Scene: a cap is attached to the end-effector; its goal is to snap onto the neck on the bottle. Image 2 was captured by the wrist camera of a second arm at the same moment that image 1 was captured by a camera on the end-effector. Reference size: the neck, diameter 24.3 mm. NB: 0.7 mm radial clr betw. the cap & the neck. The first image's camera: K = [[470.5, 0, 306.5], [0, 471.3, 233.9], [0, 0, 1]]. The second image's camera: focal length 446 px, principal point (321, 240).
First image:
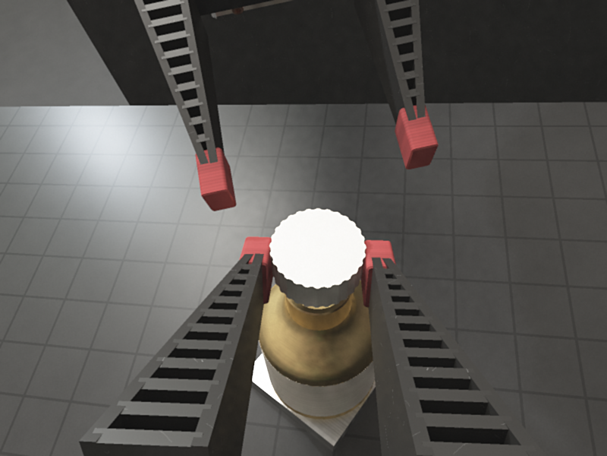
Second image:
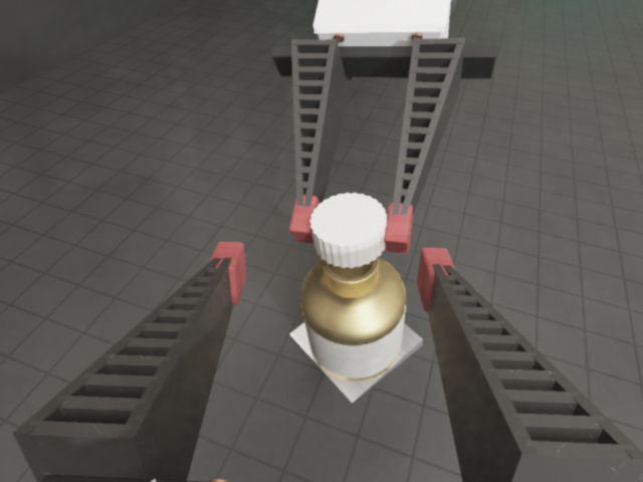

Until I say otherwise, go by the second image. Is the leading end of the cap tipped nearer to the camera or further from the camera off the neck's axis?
nearer

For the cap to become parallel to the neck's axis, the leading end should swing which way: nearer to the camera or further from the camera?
further

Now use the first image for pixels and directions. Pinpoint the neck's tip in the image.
(318, 284)

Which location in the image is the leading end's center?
(317, 267)

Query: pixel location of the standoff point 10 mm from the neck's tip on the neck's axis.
(317, 268)

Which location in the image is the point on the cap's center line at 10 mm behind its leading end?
(317, 250)

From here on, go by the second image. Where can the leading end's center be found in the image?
(350, 240)

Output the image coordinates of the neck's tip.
(350, 259)

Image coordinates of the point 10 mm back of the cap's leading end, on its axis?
(348, 222)

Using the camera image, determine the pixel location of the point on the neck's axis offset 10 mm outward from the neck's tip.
(349, 244)

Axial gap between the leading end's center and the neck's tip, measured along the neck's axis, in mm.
12.0 mm

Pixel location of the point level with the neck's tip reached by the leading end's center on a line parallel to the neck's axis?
(351, 257)

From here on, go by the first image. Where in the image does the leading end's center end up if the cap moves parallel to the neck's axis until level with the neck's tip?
(318, 286)
